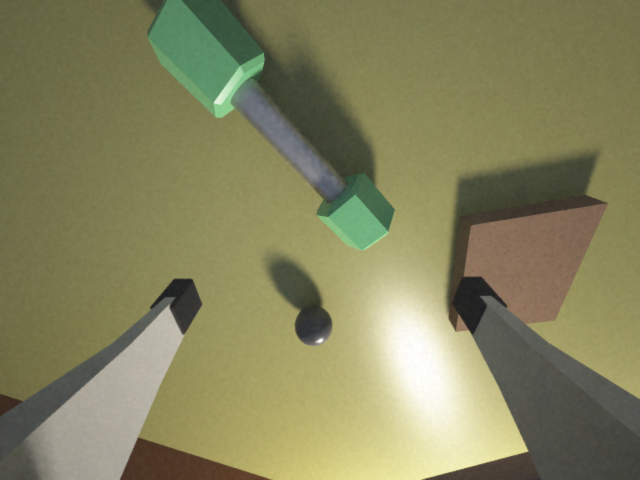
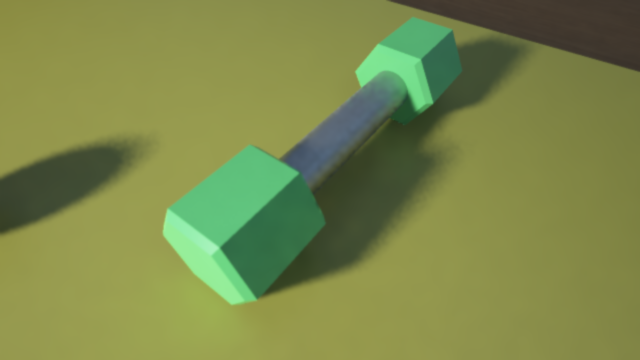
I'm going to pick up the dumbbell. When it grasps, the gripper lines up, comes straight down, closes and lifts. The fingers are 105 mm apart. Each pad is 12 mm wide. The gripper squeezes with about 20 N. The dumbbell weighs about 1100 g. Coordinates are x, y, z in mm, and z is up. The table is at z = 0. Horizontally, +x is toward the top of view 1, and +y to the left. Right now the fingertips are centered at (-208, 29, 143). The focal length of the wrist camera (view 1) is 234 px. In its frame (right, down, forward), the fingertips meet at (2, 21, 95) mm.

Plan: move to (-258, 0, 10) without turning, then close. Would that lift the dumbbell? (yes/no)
no

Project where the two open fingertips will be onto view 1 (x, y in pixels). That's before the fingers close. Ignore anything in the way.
(300, 236) and (405, 235)

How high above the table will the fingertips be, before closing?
10 mm

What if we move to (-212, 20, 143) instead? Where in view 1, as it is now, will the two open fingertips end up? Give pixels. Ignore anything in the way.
(221, 299) and (474, 297)

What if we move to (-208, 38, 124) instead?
(197, 264) and (416, 262)

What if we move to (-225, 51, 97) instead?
(204, 260) and (375, 259)

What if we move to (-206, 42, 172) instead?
(110, 352) and (460, 352)

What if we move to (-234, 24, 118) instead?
(239, 295) and (429, 294)

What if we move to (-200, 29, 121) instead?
(215, 246) and (437, 244)

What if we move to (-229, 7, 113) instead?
(271, 283) and (458, 282)
